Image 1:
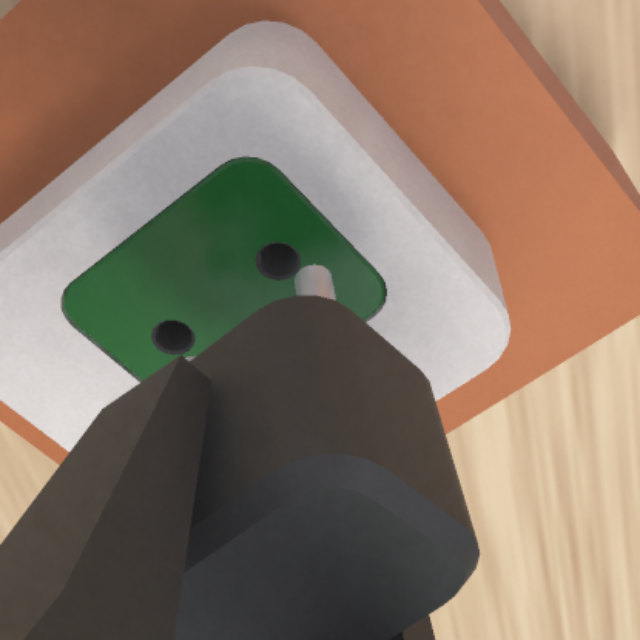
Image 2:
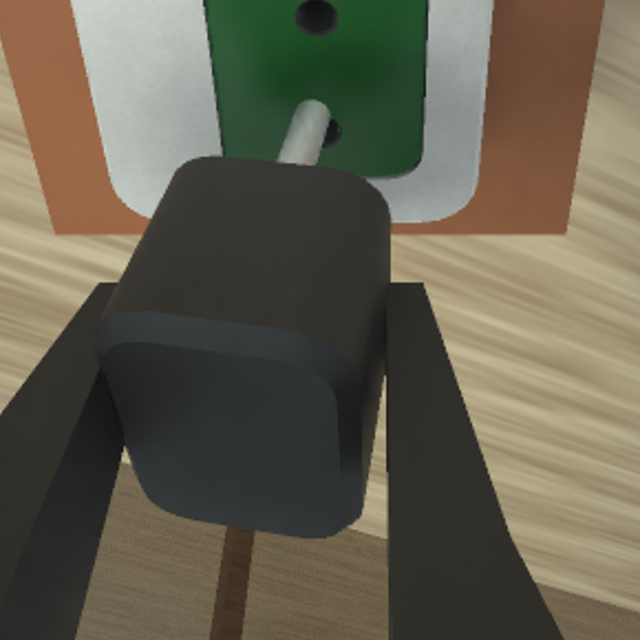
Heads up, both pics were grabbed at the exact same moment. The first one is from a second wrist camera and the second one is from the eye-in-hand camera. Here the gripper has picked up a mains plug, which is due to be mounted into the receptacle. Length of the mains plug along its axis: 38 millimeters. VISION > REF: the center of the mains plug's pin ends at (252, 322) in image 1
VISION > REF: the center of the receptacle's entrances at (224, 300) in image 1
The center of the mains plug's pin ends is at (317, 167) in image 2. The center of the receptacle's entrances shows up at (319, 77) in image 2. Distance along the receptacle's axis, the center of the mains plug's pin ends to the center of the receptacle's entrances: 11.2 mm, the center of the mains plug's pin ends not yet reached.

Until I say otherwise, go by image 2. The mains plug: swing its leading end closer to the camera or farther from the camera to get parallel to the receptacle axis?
farther
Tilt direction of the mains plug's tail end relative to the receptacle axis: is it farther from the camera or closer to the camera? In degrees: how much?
farther, 4°
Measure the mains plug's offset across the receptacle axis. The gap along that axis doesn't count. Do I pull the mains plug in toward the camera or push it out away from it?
Pull it in toward the camera, 6.7 mm.
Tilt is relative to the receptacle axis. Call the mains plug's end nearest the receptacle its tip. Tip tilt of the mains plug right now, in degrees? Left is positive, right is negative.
-8°
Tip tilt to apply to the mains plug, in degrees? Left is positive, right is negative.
+8°
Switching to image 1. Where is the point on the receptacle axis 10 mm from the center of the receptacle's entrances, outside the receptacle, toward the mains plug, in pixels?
(213, 346)
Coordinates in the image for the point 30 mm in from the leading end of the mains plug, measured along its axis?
(267, 536)
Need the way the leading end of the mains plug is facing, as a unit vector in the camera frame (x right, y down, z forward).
[-0.17, -0.52, 0.83]
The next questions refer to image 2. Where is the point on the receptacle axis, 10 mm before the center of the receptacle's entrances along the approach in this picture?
(314, 120)
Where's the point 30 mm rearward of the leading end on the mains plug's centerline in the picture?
(255, 370)
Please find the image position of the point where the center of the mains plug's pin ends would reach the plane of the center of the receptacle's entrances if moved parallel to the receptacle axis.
(322, 116)
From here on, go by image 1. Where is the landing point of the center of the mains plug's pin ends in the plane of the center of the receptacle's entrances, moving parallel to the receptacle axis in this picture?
(261, 271)
